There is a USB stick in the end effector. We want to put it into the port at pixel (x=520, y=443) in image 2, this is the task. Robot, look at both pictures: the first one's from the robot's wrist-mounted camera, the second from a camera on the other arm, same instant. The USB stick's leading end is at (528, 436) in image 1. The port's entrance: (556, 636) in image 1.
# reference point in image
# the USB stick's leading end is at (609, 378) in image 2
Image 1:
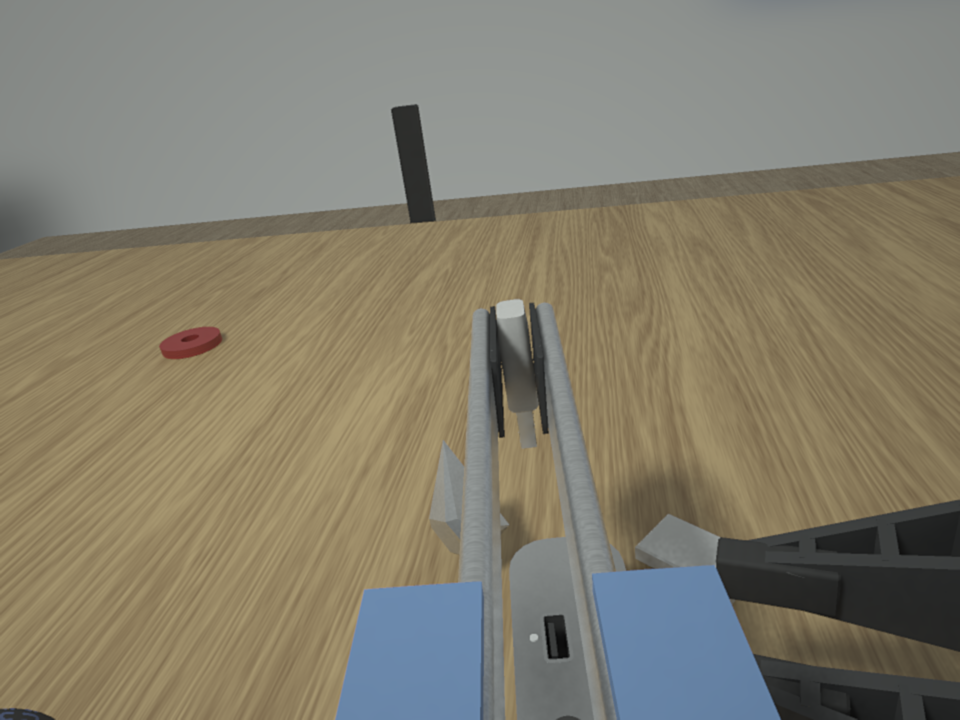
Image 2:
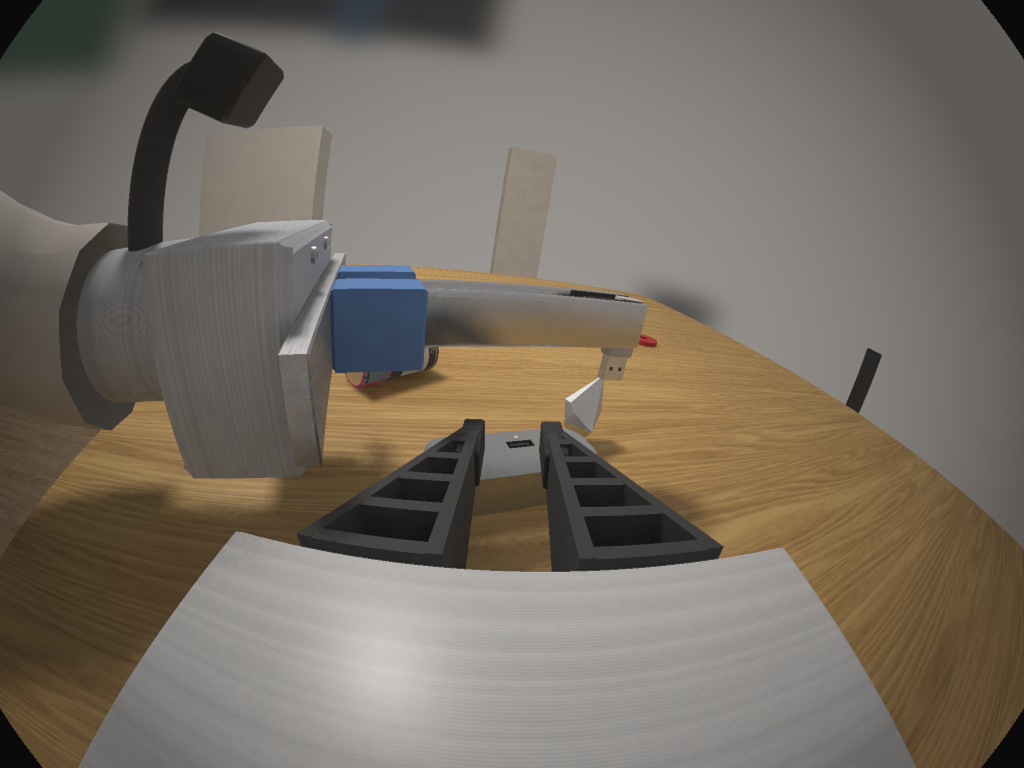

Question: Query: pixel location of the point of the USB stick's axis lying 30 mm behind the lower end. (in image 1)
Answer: (514, 339)
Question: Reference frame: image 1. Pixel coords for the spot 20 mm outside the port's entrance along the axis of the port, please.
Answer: (550, 575)
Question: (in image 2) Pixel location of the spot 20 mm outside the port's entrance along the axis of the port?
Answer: (527, 405)
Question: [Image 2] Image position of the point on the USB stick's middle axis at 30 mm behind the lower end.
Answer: (625, 317)
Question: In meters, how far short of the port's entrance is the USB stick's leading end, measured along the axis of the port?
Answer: 0.0310 m
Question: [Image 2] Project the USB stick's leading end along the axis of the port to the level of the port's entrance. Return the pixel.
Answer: (593, 434)
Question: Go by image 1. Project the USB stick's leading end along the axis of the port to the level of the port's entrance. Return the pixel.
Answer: (537, 522)
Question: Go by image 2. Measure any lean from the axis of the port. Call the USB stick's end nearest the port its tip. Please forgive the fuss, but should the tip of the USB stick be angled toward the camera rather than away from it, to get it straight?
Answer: No
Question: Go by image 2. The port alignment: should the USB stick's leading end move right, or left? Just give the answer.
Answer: left
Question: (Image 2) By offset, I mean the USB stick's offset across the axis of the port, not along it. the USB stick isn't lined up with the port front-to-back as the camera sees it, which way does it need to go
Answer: forward, toward the camera
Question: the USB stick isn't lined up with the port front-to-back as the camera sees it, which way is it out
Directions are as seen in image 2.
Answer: back, away from the camera
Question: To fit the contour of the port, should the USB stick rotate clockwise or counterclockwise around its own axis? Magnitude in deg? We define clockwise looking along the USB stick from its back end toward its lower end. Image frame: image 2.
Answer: counterclockwise, 1 deg
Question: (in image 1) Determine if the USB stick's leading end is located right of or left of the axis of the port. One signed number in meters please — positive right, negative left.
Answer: -0.0020
